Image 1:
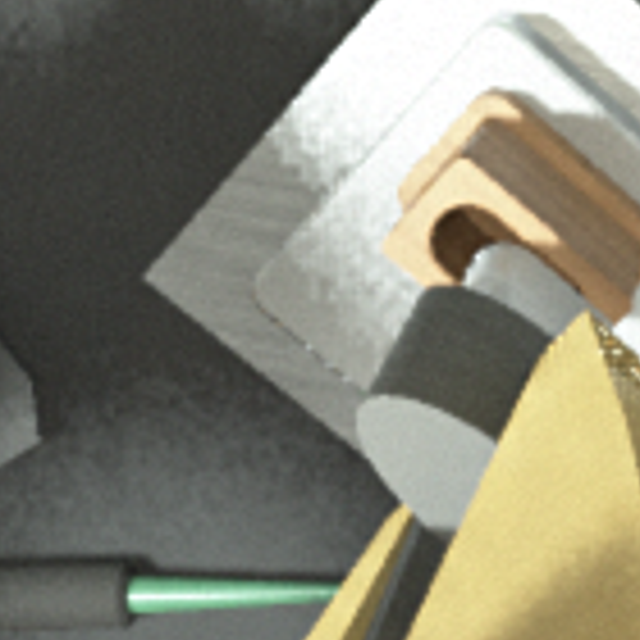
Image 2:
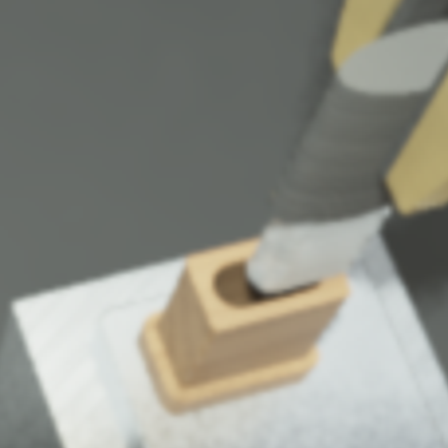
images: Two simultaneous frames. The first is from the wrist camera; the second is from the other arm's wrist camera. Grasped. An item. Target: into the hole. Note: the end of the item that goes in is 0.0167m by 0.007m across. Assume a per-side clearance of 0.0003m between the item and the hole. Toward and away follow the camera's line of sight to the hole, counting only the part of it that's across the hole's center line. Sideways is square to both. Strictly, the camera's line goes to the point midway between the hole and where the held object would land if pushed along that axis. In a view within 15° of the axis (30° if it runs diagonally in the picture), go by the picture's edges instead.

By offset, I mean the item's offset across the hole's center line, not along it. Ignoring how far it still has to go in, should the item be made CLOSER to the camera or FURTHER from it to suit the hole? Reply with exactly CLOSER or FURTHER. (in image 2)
CLOSER
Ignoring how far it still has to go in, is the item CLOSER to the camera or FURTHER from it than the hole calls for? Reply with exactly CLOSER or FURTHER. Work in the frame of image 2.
FURTHER
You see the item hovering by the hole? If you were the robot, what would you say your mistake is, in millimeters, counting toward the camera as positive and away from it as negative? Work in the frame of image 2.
-4 mm
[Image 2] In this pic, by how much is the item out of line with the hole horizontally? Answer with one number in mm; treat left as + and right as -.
-3 mm
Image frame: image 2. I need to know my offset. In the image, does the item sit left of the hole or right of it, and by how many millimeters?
Right of it, 3 mm
